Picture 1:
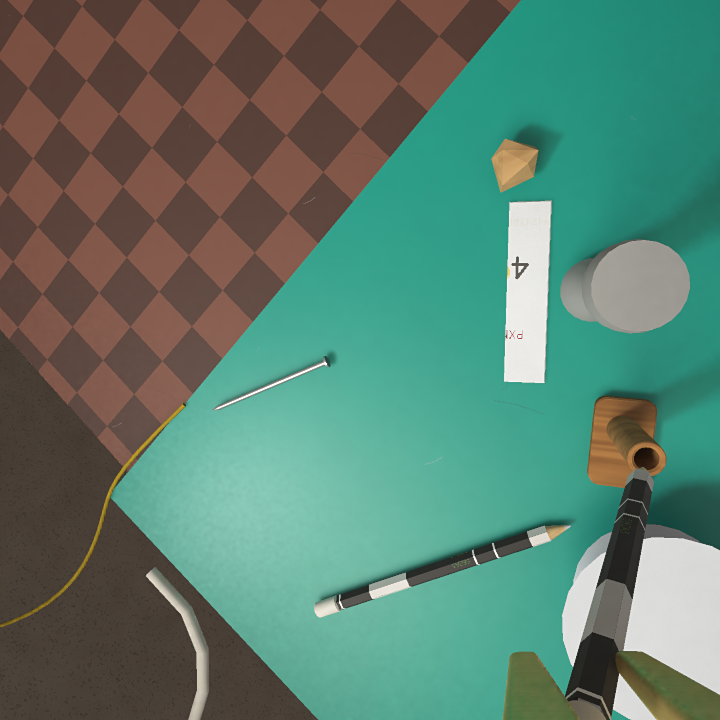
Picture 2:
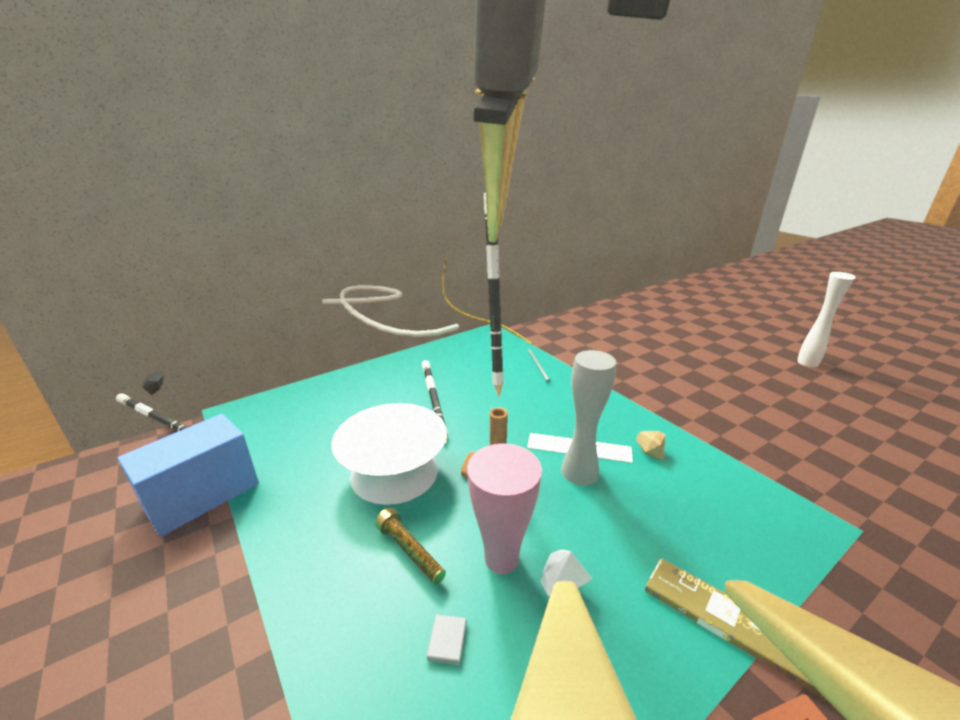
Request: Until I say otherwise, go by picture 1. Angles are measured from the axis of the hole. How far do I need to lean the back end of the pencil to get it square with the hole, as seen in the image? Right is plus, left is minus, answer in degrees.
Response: 15.1°

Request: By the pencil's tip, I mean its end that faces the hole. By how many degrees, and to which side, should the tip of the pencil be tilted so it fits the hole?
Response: 15.1° to the left

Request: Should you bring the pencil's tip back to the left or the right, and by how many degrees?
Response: The left, 15.1°

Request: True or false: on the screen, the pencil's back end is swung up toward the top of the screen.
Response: False

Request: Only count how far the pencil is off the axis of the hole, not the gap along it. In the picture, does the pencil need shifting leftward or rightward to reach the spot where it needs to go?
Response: It needs shifting rightward.

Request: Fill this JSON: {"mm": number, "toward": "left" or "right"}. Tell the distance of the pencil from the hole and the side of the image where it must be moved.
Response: {"mm": 3, "toward": "right"}

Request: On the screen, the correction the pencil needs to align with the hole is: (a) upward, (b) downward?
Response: (a) upward

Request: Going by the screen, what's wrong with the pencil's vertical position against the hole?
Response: It's low
